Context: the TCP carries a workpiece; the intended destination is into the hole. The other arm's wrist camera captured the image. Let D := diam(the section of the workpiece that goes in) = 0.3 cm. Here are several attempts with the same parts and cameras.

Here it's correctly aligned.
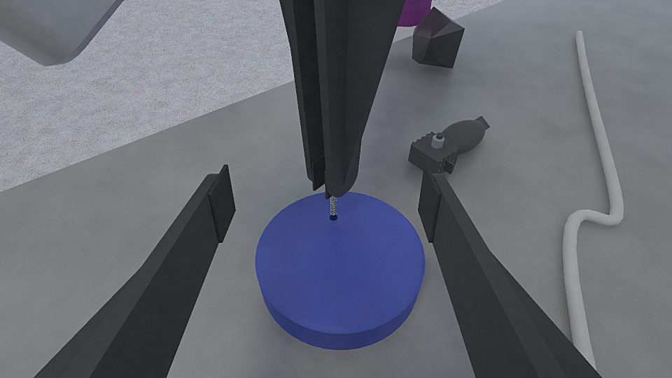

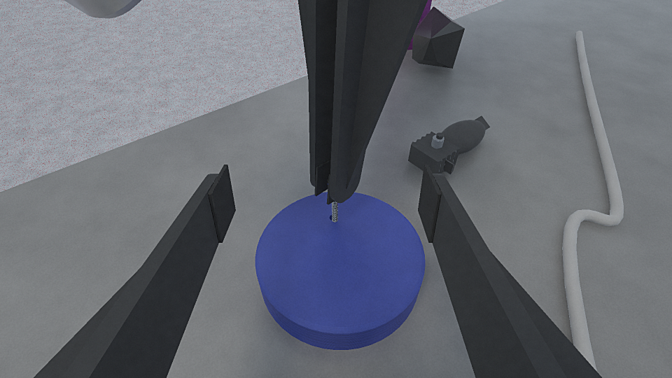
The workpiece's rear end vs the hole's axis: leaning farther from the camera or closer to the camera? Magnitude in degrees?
farther, 2°

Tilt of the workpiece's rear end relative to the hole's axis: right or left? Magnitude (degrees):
0°
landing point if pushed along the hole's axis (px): (334, 221)

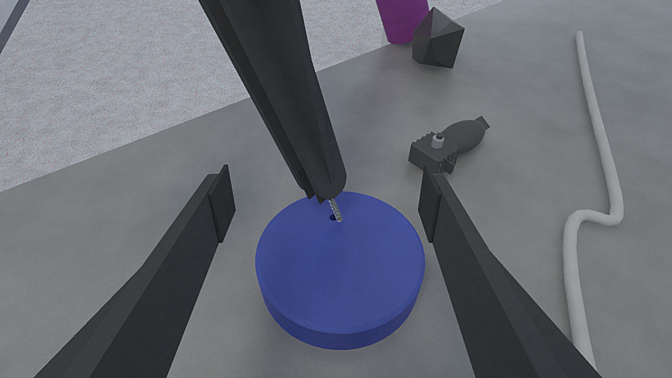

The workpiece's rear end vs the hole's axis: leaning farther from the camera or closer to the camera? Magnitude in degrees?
farther, 8°

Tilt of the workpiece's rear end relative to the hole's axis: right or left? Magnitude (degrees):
left, 18°
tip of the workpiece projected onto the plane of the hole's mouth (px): (340, 222)

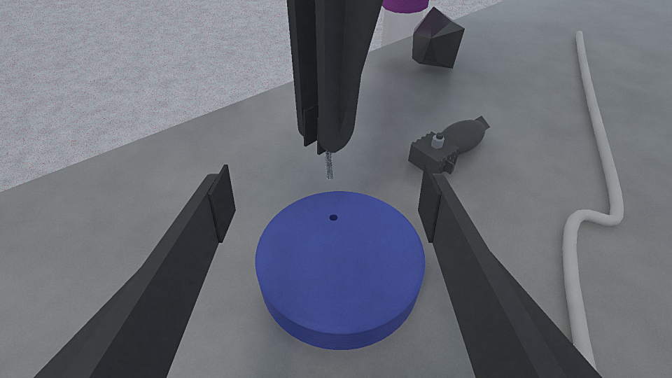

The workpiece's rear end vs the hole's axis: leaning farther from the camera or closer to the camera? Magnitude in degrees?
farther, 2°

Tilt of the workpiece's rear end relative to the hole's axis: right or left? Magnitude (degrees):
left, 3°
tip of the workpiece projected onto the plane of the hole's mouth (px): (330, 218)

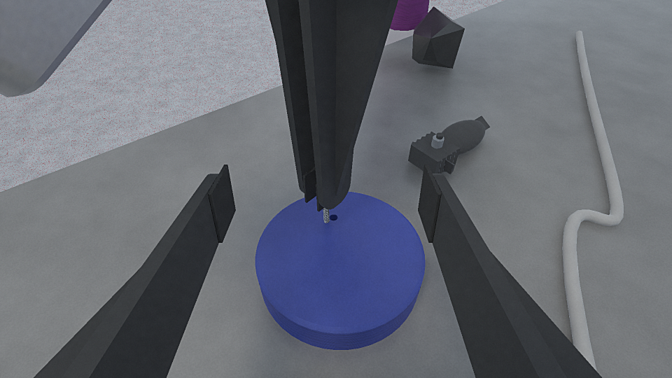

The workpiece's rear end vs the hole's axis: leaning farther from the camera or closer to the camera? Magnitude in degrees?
closer, 5°

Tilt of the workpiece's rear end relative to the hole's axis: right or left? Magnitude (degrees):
left, 1°
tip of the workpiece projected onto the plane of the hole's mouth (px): (326, 222)

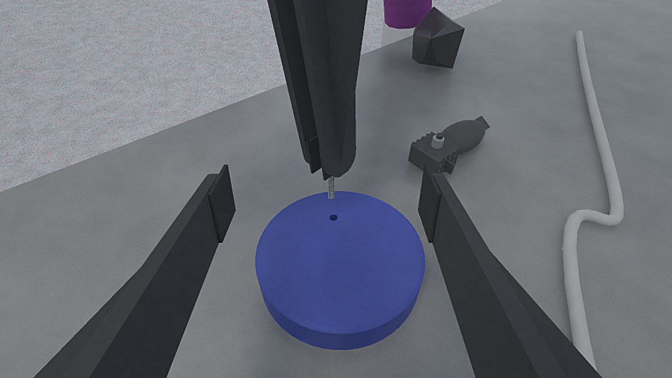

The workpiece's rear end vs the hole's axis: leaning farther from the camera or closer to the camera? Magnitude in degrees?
0°

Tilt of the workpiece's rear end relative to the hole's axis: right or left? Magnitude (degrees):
0°
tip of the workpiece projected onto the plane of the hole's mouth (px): (331, 215)

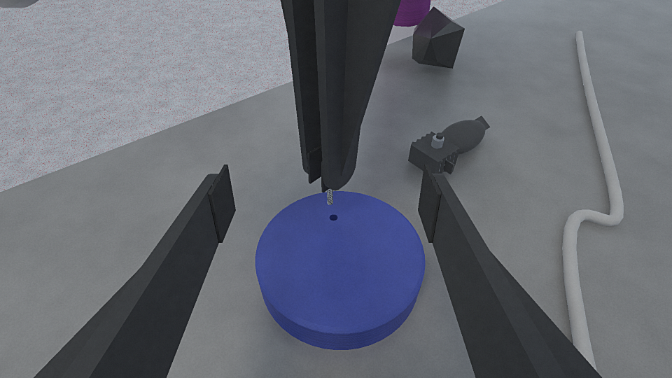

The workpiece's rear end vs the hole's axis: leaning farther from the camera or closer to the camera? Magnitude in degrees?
closer, 8°

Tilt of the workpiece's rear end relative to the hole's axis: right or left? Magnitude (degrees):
left, 1°
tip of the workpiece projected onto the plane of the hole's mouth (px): (330, 216)

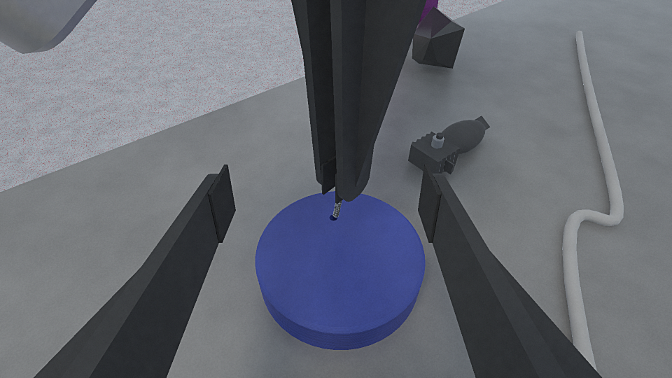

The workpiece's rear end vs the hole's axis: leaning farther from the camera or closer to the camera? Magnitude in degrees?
closer, 2°

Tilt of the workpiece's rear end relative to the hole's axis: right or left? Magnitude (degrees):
right, 8°
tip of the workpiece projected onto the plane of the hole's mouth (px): (335, 227)
